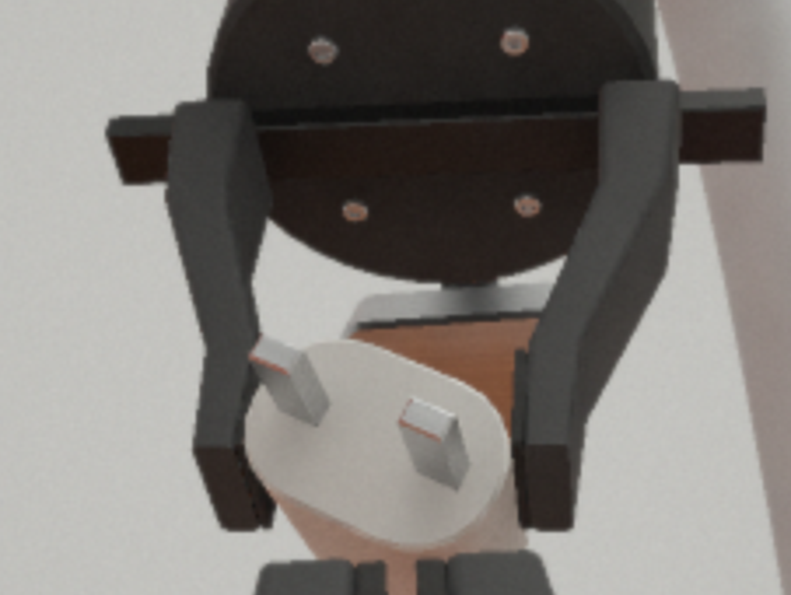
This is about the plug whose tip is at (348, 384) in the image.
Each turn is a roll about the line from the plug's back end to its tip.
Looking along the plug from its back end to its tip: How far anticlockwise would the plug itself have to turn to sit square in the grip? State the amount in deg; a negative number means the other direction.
-25.0
